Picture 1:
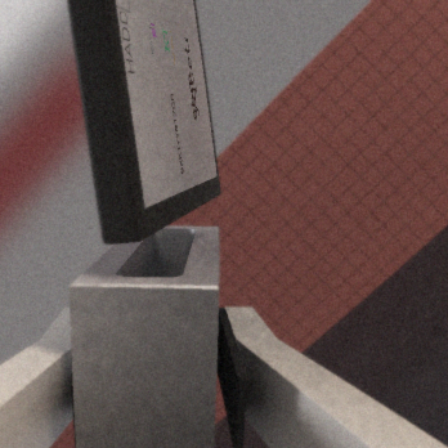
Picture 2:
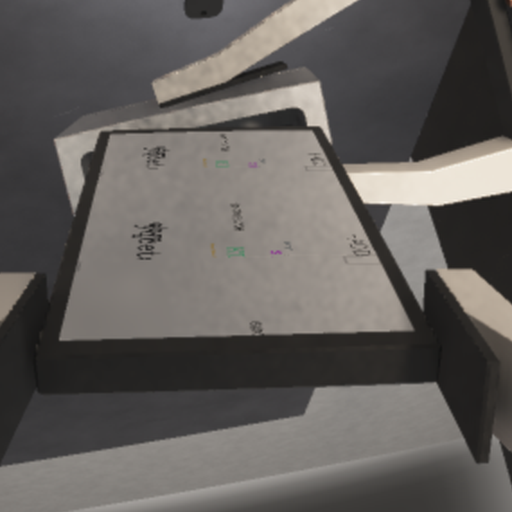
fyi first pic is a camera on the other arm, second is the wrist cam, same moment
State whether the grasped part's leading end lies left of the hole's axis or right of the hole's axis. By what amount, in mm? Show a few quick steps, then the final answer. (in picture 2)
Tip at x=211, y=139, hole at x=193, y=147
Gap along the axis ≈ 7.8 mm
Pushed straight in, it lands at x=211, y=135
Its miss has a component of 18.0 px right
Scale that way ≈ 3.41 px/mm
Offset = 18.0 / 3.41 = 5.3 mm
So: 5.3 mm right
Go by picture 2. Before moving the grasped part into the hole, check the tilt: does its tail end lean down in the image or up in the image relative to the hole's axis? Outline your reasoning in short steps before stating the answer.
Tip at x=211, y=139
50 mm back along its center line: x=218, y=197
If it were straight, that would be at x=206, y=171
The difference has a component of 25.7 px down in the image
At about 4.23 px/mm, that's 25.7 / 4.23 = 6.1 mm
Its tail end leans asin(6.1 / 50) = 7° that way, so its tip points up in the image
So: Down
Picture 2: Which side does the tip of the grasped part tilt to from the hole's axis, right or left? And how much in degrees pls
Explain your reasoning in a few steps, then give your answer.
Tip at x=211, y=139
50 mm back along its center line: x=218, y=197
If it were straight, that would be at x=206, y=171
The difference has a component of 12.1 px right
At about 4.32 px/mm, that's 12.1 / 4.32 = 2.8 mm
Its tail end leans asin(2.8 / 50) = 3° that way, so its tip points left
So: 3° left
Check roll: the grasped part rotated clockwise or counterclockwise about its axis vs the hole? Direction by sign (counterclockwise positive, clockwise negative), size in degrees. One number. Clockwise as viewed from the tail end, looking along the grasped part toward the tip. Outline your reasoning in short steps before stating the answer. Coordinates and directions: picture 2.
Across its tip, its midline runs from x=101, y=142 to x=319, y=137
Matched to the hole, that would run from x=104, y=163 to x=318, y=116
So it's rolled about 12° clockwise
So: -12
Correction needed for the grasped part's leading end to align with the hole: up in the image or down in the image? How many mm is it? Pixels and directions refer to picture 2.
3.8 mm down
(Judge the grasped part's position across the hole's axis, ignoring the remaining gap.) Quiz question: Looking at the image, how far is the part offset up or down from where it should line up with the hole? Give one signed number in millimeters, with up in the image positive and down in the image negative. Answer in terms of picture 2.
+3.8 mm
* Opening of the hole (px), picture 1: x=164, y=247
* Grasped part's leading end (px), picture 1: x=174, y=214
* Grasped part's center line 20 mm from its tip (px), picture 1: x=161, y=118
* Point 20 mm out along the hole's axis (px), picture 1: x=164, y=155
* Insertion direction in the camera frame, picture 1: [0.00, 0.95, 0.30]
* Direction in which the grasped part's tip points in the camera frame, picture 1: [0.13, 0.94, 0.31]
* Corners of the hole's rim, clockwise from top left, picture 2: x=78, y=154, x=303, y=105, x=310, y=143, x=87, y=191
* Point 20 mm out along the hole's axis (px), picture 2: x=190, y=159
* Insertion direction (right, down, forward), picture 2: [0.00, -0.37, 0.93]
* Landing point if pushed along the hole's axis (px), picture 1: x=174, y=251
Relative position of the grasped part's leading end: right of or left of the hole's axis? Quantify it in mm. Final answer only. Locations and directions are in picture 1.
2.1 mm right
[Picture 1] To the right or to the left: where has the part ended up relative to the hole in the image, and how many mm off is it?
To the right, 2.1 mm
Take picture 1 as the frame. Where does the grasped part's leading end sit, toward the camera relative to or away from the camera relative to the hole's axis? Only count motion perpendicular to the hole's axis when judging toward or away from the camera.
Toward
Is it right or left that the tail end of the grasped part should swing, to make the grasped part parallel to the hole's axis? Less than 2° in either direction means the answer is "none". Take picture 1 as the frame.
Right
